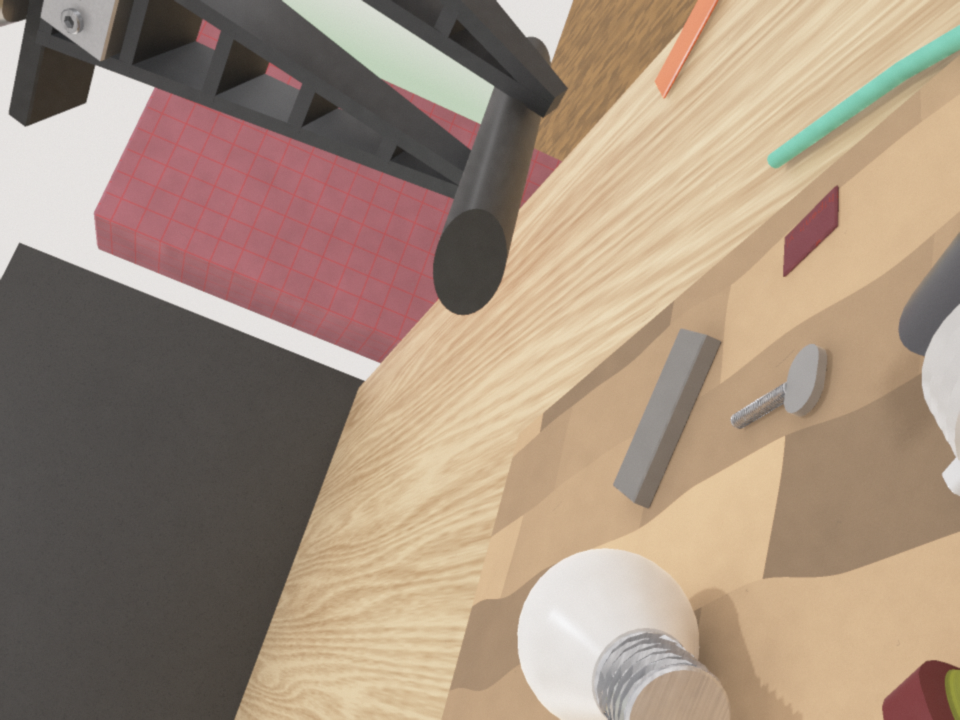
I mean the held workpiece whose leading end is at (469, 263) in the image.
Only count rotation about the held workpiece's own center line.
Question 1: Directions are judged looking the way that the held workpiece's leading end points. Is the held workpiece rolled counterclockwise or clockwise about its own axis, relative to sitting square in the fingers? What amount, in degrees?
13° clockwise
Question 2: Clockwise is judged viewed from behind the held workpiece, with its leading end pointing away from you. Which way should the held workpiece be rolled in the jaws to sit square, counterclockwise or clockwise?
Counterclockwise
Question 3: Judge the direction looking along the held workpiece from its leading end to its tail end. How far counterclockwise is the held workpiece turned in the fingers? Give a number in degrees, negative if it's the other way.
13
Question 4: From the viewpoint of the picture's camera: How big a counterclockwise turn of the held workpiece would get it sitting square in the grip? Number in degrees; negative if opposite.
-13
